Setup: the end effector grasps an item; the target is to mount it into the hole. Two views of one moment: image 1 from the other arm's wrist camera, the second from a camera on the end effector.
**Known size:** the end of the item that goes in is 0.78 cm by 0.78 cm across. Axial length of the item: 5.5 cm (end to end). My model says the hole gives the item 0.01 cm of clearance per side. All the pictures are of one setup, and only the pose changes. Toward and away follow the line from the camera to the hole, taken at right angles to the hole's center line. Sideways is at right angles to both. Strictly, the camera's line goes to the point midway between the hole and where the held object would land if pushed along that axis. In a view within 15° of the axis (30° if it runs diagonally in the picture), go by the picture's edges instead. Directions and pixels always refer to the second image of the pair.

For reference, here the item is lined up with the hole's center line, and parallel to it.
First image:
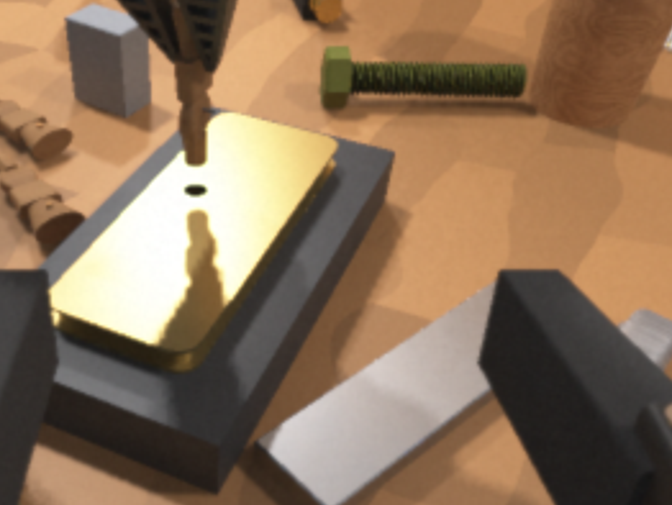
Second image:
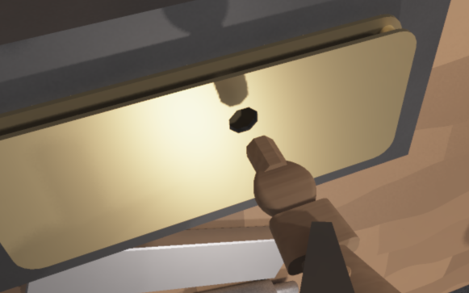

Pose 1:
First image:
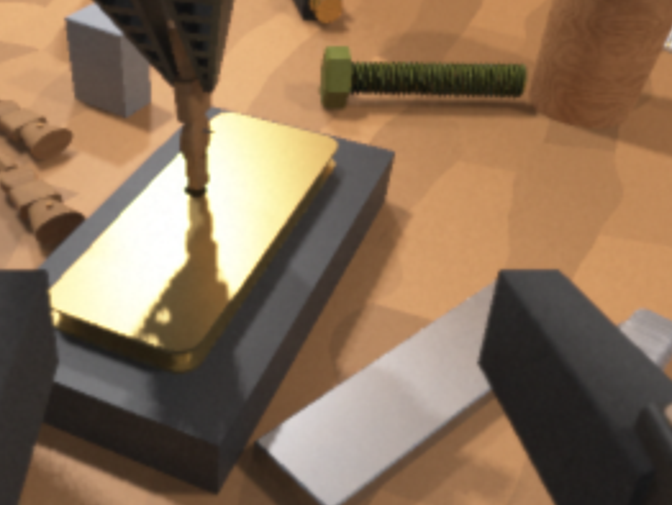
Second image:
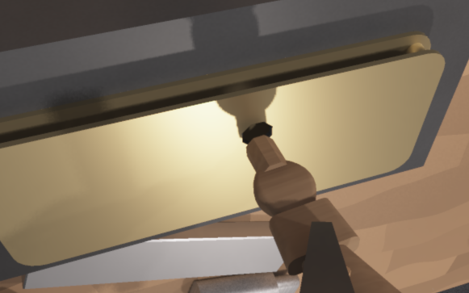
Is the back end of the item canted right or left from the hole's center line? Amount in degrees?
Right, 5°
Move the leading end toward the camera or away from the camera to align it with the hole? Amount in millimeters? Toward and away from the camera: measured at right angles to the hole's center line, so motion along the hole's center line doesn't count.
Toward, 1.0 mm
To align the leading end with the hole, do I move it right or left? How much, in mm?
Right, 0.9 mm

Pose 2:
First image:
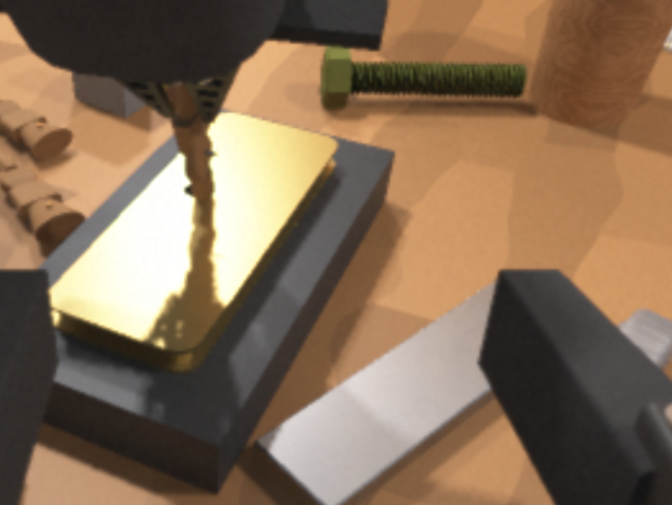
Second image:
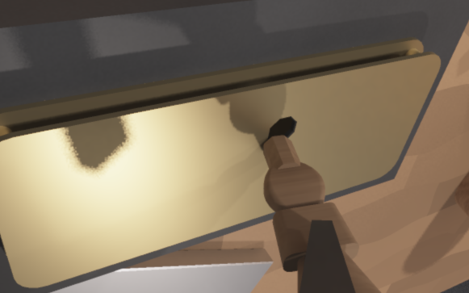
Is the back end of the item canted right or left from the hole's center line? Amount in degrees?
Left, 12°
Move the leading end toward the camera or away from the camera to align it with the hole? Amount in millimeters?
Toward, 2.2 mm
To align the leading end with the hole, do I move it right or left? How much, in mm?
Right, 3.9 mm

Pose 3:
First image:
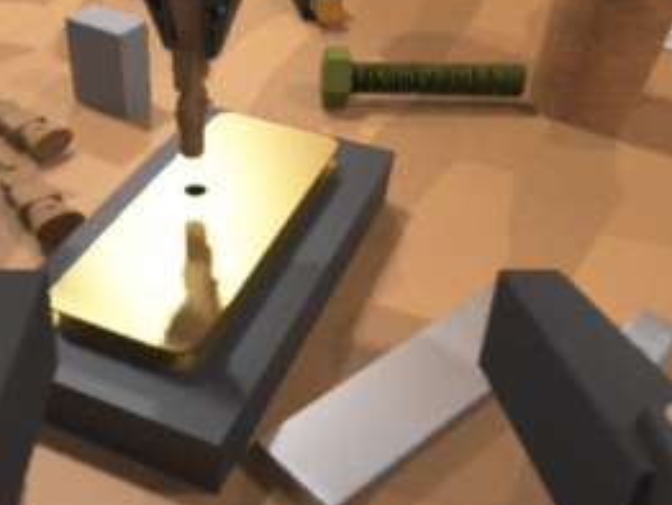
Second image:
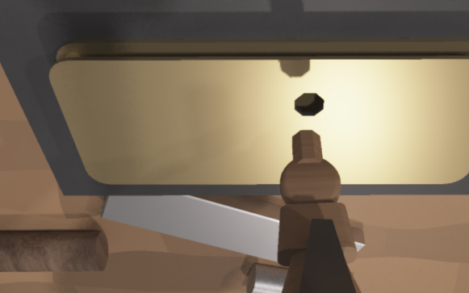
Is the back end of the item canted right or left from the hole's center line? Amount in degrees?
Right, 2°
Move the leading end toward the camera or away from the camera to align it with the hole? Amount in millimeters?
Away, 0.6 mm
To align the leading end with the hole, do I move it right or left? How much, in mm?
Right, 1.5 mm
